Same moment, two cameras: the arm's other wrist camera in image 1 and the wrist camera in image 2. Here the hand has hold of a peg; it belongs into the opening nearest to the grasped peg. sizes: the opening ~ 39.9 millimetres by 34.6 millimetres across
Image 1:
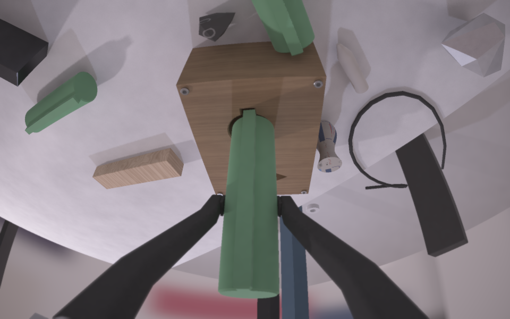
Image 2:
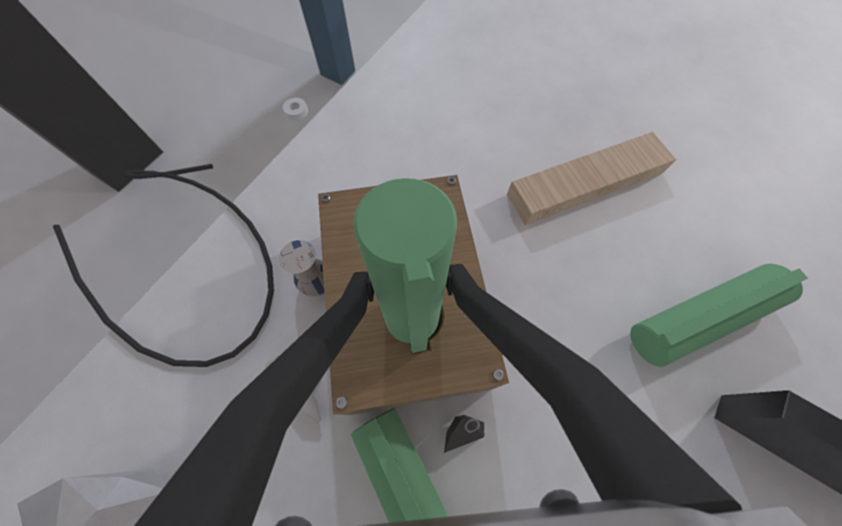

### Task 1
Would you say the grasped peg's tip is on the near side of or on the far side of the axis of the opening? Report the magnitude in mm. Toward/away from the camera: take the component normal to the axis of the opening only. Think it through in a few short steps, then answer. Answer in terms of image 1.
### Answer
Image 1: leading end at [253, 129], opening at [250, 130]
Image 2: leading end at [412, 317], opening at [415, 315]
Let g be the gap along the axis, d the offset away from image 1's camera, and s the offset to the right in image 1
s ≈ 2.3 mm
In image 1 it looks -0.7 mm out along the axis: 0.71 g + 0.71 d - 0.01 s = -0.7
In image 2 it looks -1.1 mm out along the axis: 0.26 g + 0.97 d - 0.02 s = -1.1
Solving: g = 0.2 mm, d = -1.1 mm
So: Near side, 1.1 mm
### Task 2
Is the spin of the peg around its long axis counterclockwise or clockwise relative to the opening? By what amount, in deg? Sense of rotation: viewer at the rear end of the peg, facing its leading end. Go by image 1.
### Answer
Counterclockwise, 3 degrees
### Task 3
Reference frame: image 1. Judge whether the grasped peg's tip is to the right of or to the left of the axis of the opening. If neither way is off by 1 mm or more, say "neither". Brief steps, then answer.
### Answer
Leading end at [253, 129], opening at [250, 130]
Gap along the axis ≈ 0.1 mm
Pushed straight in, it lands at [253, 129]
Its miss has a component of 2.9 px right
Scale that way ≈ 1.26 px/mm
Offset = 2.9 / 1.26 = 2.3 mm
So: Right
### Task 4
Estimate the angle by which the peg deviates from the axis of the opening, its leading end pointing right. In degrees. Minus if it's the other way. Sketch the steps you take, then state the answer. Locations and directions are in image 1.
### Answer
Leading end at [253, 129]
50 mm back along its center line: [251, 183]
If it were straight, that would be at [251, 183]
The difference has a component of 0.0 px right
At about 1.5 px/mm, that's 0.0 / 1.5 = 0.0 mm
Its rear end leans asin(0.0 / 50) = 0° that way
So: 0
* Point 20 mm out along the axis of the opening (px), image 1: [249, 149]
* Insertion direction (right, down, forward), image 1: [0.02, -0.79, 0.62]
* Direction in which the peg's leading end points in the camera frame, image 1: [0.02, -0.79, 0.62]
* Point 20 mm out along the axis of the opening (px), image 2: [415, 306]
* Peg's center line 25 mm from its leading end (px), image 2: [411, 305]
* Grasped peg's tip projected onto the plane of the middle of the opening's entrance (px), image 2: [412, 317]
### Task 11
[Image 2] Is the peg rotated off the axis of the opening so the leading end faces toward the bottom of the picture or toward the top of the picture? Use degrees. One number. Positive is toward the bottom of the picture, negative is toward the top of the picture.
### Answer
0
